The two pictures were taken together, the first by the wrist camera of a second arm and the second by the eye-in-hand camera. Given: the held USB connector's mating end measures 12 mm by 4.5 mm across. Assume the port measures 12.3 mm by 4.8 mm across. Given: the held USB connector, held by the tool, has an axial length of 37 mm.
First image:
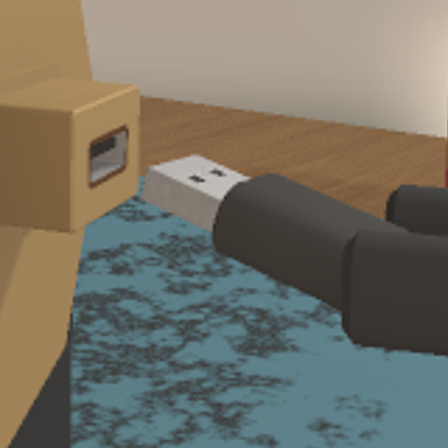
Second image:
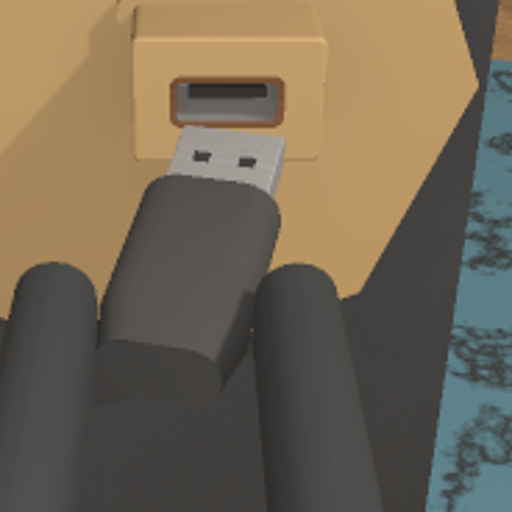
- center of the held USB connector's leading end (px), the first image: x=167, y=175
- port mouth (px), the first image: x=108, y=155
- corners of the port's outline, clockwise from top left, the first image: x=90, y=147, x=125, y=130, x=125, y=164, x=90, y=183
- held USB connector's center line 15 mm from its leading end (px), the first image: x=263, y=219
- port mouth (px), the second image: x=227, y=102
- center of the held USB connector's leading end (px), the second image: x=234, y=145
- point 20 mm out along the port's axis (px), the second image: x=233, y=172
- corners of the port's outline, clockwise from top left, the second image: x=177, y=83, x=278, y=83, x=276, y=120, x=176, y=120
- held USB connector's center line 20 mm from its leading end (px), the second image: x=196, y=257
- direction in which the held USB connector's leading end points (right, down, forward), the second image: [0.25, -0.71, 0.65]
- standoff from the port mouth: 8.2 mm
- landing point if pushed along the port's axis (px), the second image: x=231, y=117
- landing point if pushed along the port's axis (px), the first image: x=110, y=169

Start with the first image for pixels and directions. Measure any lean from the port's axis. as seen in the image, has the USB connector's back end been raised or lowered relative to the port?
it's been lowered.

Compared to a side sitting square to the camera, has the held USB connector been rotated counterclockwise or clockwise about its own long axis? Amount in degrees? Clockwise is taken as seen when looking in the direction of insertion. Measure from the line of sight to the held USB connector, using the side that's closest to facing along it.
21° counterclockwise

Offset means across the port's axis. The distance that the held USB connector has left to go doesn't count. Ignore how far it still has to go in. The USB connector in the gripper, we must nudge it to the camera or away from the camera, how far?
To the camera, 1.0 mm.

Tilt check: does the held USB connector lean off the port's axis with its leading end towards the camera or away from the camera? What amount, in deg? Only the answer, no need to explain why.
10° away

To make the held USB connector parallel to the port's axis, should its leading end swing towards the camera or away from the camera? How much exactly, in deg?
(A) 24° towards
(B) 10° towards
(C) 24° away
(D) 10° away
B

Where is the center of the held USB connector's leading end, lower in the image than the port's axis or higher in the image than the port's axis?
lower

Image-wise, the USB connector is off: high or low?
Low
